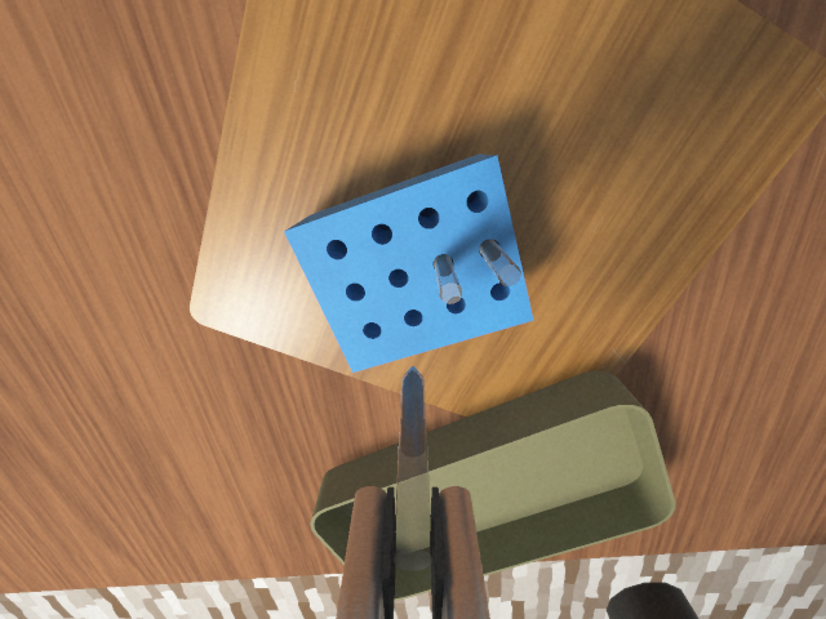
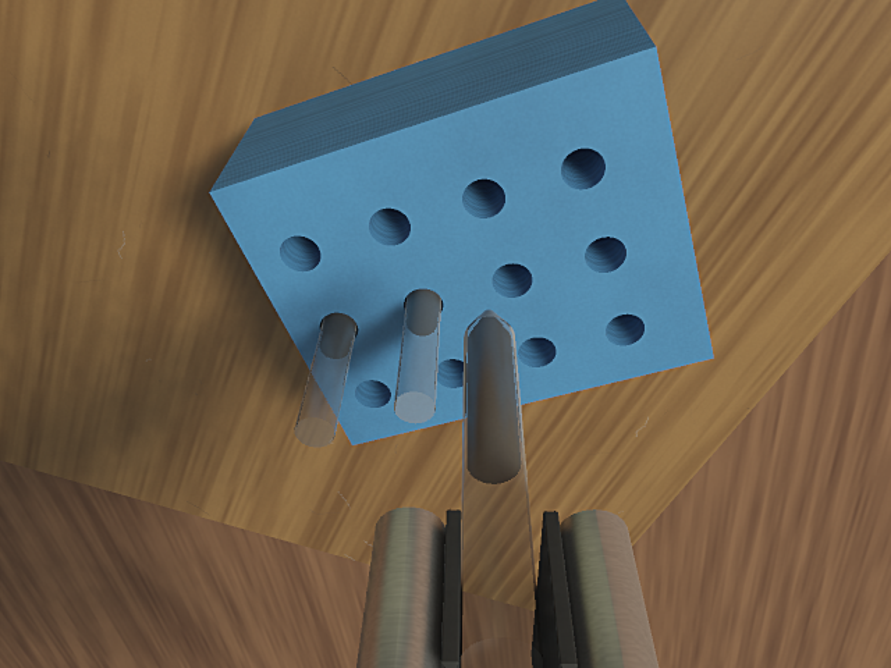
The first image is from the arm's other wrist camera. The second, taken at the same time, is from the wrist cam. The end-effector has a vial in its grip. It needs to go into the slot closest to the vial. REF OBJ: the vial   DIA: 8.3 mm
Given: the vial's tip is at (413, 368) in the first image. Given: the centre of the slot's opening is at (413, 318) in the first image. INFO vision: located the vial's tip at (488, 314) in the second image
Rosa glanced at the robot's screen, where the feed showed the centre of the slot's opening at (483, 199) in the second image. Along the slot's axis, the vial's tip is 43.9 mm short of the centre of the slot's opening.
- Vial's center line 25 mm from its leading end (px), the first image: (413, 416)
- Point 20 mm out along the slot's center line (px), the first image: (413, 337)
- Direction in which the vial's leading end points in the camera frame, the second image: [0.02, -0.54, 0.84]
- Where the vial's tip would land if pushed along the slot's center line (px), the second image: (484, 199)
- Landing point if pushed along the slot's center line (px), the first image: (413, 318)

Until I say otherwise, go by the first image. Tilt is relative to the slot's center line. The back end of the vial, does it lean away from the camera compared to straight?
Yes
